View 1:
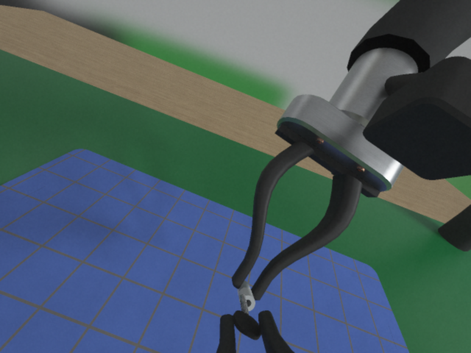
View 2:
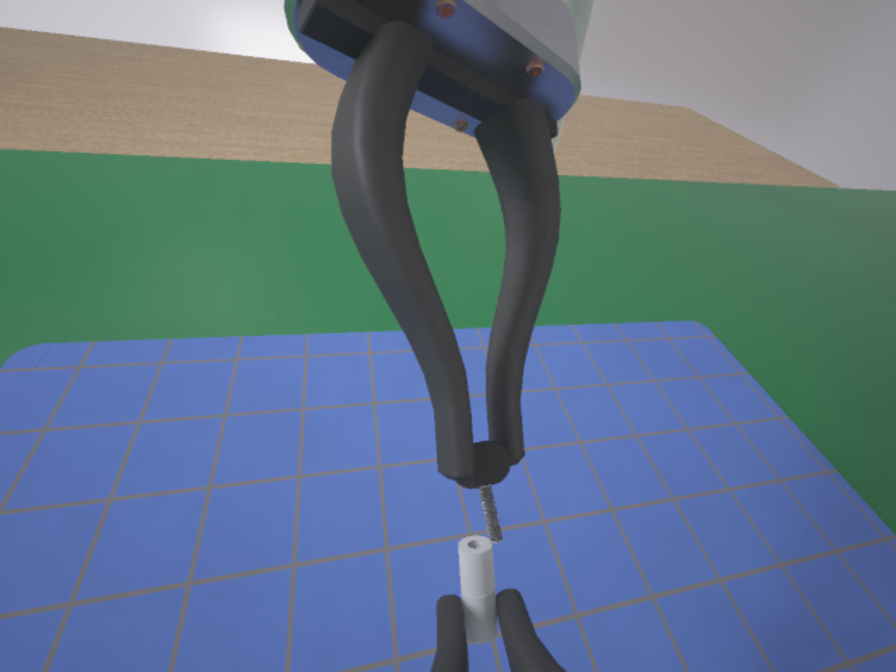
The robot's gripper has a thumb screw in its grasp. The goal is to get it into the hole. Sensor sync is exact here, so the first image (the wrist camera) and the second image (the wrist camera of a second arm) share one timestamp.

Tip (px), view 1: (242, 296)
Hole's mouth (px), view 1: (247, 303)
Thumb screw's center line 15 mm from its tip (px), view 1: (245, 315)
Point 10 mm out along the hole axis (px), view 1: (250, 312)
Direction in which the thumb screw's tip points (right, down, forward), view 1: [-0.09, -0.13, 0.99]
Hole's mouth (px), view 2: (475, 544)
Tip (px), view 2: (496, 541)
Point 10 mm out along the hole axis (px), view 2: (472, 508)
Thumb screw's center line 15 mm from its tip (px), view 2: (484, 484)
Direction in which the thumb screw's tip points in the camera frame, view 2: [0.20, 0.96, -0.19]
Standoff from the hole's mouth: 1.4 mm
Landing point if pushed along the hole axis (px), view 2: (496, 546)
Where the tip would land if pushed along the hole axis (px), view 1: (242, 295)
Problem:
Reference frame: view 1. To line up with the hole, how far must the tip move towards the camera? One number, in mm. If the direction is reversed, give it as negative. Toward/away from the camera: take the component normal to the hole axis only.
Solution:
-5.6
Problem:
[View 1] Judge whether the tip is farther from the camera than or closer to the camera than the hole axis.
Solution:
Closer
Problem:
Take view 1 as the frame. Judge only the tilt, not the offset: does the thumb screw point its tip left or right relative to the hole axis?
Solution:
Right
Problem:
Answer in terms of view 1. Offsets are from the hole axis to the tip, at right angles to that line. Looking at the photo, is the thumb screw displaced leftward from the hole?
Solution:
Yes
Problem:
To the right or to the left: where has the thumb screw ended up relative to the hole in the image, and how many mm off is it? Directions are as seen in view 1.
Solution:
To the left, 2.1 mm
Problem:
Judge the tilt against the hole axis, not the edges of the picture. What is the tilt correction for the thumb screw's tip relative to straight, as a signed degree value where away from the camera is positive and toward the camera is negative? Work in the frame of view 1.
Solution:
+13°
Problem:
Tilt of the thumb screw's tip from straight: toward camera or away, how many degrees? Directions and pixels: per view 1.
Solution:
Toward, 13°
